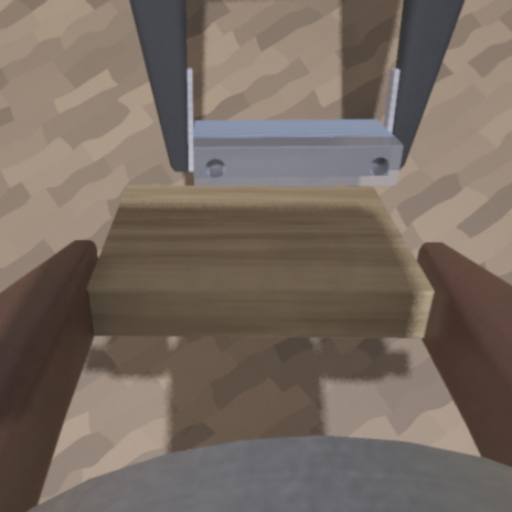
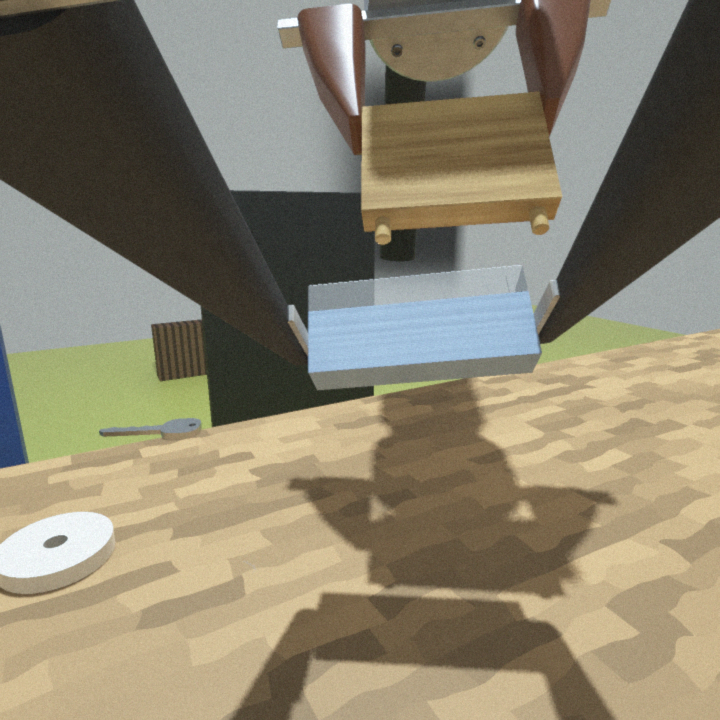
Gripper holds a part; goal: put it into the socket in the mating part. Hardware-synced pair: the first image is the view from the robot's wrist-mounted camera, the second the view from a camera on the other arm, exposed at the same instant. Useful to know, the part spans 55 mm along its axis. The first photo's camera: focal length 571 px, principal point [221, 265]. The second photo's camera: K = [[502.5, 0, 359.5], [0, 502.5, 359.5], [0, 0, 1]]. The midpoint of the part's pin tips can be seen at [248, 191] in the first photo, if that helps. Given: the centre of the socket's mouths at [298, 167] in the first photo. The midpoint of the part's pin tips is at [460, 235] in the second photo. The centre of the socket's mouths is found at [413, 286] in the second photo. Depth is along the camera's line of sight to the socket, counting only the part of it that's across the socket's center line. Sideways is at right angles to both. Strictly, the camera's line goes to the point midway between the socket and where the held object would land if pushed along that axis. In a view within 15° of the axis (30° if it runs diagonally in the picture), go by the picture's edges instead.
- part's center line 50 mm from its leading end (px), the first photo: [257, 299]
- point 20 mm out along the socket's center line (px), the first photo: [310, 194]
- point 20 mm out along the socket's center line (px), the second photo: [408, 232]
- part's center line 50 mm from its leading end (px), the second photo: [449, 121]
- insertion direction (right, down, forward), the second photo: [0.04, 0.90, -0.43]
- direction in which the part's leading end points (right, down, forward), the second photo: [-0.01, 0.90, -0.44]
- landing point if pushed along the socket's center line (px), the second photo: [468, 282]
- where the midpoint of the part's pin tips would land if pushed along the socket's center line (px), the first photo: [243, 169]
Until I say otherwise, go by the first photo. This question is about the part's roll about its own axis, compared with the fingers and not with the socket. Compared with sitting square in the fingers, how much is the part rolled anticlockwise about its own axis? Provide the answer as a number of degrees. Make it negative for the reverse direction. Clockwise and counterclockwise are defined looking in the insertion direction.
0
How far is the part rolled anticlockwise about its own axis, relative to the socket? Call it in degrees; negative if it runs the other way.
0
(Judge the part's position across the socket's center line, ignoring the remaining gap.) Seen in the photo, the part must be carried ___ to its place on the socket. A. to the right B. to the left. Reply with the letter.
A
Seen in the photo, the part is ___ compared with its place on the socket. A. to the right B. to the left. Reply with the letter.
B
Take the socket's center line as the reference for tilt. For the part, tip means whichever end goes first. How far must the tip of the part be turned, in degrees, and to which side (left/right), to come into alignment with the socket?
3 degrees, left
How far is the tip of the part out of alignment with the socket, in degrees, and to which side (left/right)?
3 degrees, right
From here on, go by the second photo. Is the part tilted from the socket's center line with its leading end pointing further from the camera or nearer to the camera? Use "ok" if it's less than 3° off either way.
ok
